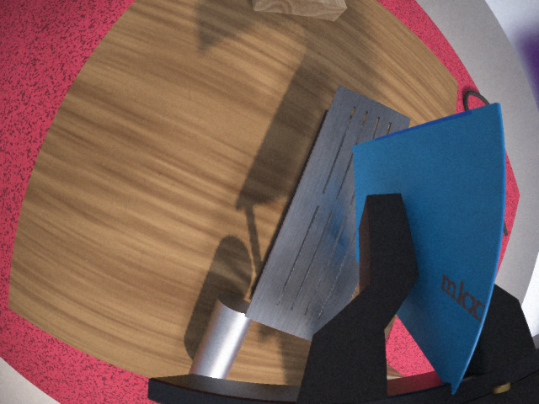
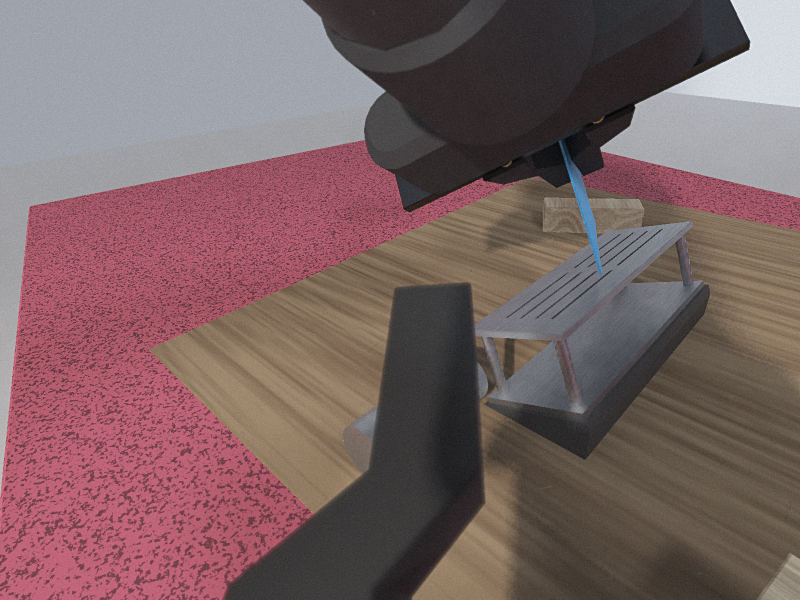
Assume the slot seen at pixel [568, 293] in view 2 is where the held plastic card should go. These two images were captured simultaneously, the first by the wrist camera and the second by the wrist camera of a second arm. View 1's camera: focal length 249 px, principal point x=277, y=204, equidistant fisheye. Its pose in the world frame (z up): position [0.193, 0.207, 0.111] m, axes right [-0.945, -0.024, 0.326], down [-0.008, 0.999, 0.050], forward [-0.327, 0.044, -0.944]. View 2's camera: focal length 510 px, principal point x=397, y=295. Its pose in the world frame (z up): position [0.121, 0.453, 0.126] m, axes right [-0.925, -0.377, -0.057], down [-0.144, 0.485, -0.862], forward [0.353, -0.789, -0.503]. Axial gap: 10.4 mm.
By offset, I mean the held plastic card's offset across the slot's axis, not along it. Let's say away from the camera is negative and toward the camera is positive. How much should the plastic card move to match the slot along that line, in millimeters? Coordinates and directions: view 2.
+28.0 mm

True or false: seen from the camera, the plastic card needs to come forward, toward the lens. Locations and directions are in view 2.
True

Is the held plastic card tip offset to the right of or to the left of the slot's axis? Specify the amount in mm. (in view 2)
right, 17.2 mm
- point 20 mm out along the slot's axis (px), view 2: x=557, y=251

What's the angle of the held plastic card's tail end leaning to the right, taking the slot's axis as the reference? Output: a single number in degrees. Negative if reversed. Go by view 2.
-4

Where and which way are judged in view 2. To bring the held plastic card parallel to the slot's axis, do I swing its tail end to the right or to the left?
right
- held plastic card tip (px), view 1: x=356, y=204
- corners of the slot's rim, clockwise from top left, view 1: x=344, y=218, x=346, y=219, x=306, y=313, x=304, y=312

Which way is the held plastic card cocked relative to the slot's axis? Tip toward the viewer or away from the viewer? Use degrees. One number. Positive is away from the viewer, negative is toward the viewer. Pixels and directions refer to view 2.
13
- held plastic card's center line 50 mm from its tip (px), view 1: x=403, y=229
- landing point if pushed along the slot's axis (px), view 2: x=602, y=266
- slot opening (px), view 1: x=326, y=267

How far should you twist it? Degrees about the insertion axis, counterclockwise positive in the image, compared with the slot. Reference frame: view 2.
-27
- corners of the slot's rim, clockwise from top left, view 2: x=535, y=317, x=594, y=271, x=596, y=271, x=538, y=317
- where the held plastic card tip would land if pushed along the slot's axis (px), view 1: x=350, y=206
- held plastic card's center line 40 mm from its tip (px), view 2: x=574, y=171
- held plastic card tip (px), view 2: x=597, y=246
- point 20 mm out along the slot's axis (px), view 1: x=334, y=274
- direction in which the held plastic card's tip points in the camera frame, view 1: [0.04, -0.14, 0.99]

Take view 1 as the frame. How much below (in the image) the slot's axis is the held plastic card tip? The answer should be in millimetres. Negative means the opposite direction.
-30.3

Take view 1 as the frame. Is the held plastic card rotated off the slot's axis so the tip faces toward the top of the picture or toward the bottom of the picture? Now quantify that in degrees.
up, 14°

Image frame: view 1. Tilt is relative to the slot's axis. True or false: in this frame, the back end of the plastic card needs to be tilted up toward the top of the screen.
True
